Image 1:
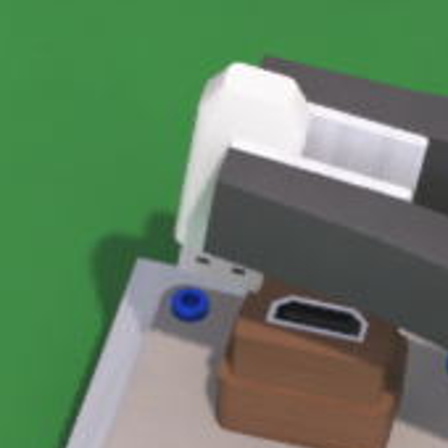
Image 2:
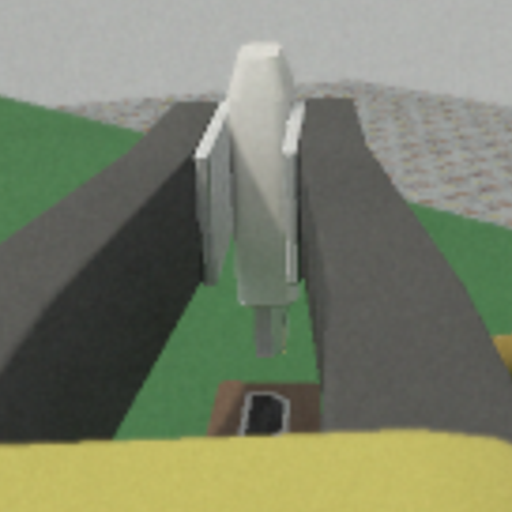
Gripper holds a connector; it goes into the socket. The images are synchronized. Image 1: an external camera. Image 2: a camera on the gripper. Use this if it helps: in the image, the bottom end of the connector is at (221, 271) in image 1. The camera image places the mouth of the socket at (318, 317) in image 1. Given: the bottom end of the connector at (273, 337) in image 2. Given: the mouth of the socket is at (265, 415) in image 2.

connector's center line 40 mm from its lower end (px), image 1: (253, 115)
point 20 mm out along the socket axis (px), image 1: (327, 233)
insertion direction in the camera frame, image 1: [-0.10, 0.72, 0.69]
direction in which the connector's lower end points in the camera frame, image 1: [-0.17, 0.65, 0.74]
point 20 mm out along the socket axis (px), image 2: (269, 284)
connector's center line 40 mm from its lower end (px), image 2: (262, 98)
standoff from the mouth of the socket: 5.7 mm
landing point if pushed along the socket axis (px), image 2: (272, 371)
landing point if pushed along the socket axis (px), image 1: (219, 295)

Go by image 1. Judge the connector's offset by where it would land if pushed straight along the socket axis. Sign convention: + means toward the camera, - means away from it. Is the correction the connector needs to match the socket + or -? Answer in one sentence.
The correction is +.

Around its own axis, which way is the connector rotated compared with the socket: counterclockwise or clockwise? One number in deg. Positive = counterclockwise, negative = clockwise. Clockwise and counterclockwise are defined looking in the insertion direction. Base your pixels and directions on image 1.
-1.2

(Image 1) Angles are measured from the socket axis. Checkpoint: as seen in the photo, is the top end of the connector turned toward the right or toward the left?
right

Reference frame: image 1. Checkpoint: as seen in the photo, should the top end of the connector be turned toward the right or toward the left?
left

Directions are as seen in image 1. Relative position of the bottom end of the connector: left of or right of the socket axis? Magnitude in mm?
left, 16.8 mm

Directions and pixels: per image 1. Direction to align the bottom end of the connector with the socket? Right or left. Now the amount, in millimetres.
right, 16.8 mm

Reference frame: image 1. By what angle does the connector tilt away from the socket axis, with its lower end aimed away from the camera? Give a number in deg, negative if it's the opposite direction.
4.9

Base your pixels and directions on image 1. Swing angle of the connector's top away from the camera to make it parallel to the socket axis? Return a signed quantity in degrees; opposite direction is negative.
4.9
